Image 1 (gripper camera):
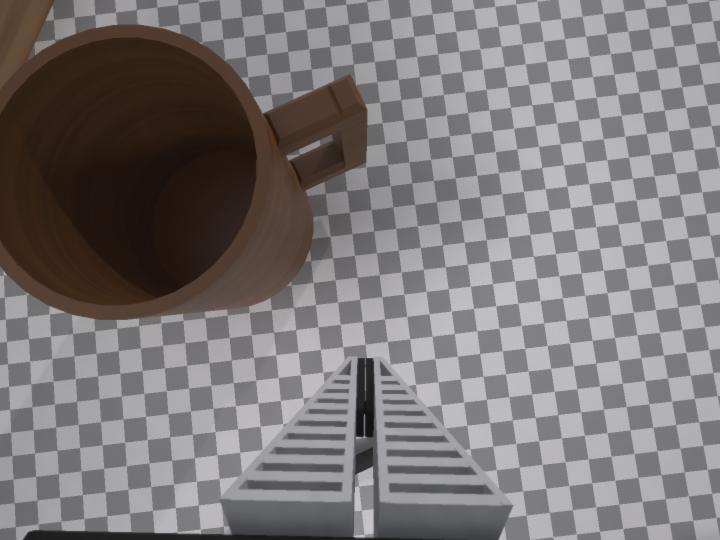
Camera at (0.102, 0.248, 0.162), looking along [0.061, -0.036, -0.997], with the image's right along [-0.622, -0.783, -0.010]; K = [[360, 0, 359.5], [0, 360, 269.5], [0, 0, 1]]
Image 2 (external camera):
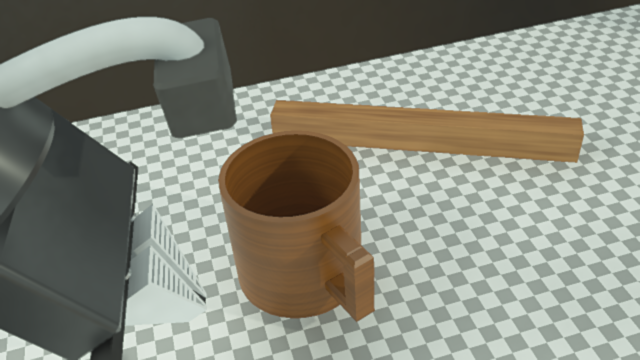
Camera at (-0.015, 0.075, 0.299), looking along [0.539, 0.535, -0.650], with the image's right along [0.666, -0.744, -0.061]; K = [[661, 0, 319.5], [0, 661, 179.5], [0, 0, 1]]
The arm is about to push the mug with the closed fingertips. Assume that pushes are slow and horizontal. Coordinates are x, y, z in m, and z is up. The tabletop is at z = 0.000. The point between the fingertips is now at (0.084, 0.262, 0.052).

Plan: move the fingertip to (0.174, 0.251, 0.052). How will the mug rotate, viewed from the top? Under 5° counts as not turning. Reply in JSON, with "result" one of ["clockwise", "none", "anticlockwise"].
{"result": "anticlockwise"}

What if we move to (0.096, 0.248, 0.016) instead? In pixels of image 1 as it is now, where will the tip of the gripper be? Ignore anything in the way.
(374, 306)

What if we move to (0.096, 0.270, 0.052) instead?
(321, 356)

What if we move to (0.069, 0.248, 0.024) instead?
(418, 364)

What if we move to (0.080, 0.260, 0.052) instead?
(379, 379)
